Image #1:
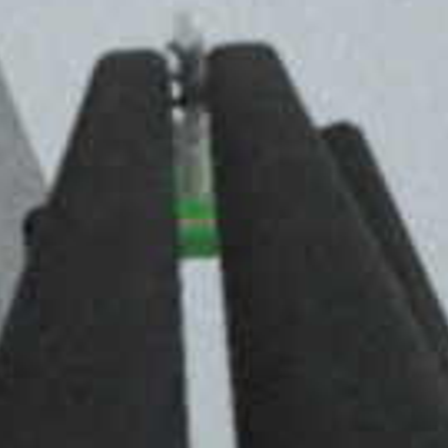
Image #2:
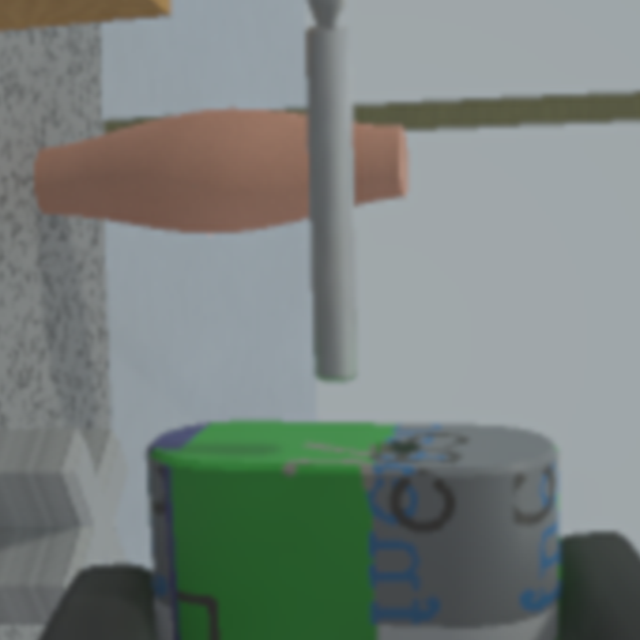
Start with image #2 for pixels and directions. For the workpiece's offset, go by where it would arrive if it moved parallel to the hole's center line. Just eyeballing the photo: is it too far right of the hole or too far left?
It's too far left.
